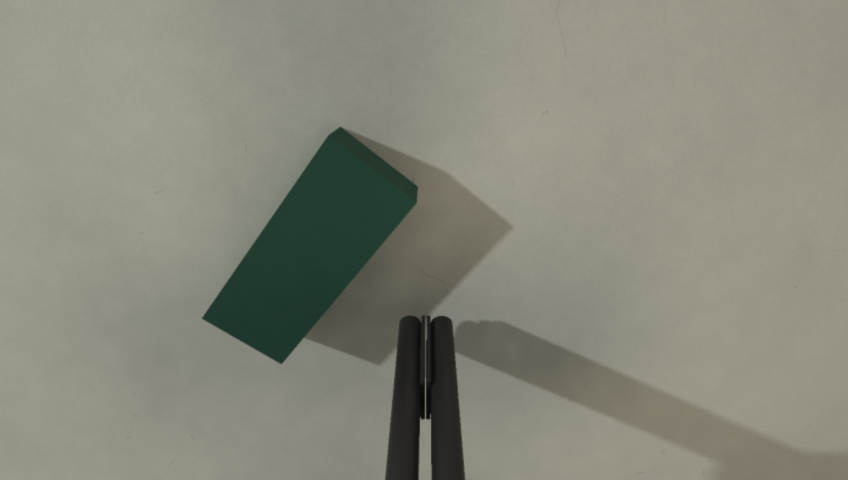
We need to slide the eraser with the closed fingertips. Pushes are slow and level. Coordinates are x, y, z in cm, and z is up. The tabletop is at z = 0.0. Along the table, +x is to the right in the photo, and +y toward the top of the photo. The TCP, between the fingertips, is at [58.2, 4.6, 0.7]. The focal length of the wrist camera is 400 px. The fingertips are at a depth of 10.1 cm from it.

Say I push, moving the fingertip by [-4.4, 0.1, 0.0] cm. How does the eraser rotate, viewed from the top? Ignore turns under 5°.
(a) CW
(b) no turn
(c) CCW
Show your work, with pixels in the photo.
The push goes from [425, 333] to [250, 328].
In the photo, it goes mostly left.
The center of mass is at [309, 252].
The push's line passes below the center of mass.
Pushing left, below the center of mass, turns it clockwise.
Answer: a
